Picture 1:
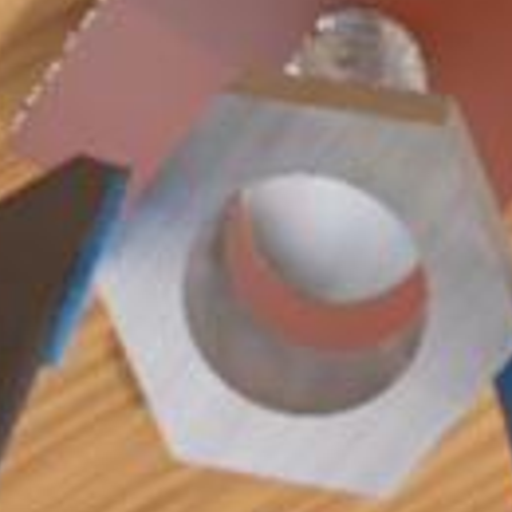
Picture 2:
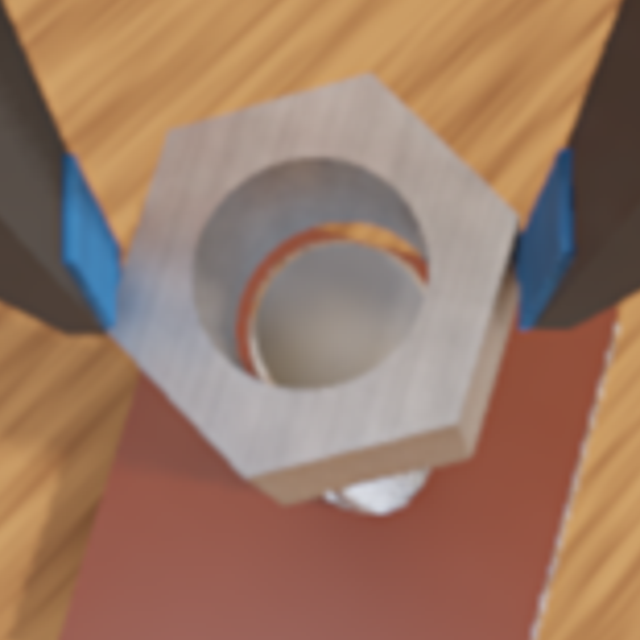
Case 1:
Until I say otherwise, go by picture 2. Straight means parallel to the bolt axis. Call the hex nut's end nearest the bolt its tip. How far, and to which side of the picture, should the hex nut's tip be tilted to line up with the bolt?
5.9° to the left

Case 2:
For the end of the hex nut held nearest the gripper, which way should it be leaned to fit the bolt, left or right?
right

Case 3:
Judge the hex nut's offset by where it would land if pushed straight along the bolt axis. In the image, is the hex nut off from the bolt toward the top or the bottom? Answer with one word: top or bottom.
bottom

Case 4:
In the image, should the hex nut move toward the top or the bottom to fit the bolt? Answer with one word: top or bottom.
top

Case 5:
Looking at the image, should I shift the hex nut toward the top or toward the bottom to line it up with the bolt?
Shift it toward the top of the image.
